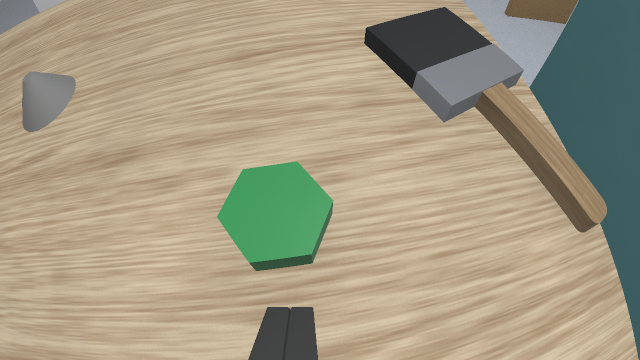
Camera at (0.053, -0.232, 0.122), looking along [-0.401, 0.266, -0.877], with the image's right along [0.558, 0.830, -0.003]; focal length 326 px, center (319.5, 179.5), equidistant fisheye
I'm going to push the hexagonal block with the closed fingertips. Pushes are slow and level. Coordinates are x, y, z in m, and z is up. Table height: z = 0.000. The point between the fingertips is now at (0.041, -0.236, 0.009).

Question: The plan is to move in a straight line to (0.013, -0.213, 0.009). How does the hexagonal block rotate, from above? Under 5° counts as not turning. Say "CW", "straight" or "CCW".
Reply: CCW

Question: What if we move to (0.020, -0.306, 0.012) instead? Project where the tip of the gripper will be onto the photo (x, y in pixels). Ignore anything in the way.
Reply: (103, 356)

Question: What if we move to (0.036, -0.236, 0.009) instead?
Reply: (283, 309)

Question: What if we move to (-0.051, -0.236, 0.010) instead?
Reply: (185, 136)
